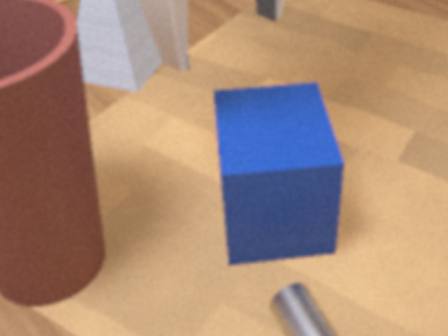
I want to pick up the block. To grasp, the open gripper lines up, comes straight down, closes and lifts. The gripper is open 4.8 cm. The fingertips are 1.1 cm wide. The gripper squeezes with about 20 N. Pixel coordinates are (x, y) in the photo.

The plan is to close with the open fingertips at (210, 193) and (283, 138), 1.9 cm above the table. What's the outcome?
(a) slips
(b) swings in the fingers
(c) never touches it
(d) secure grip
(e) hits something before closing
e
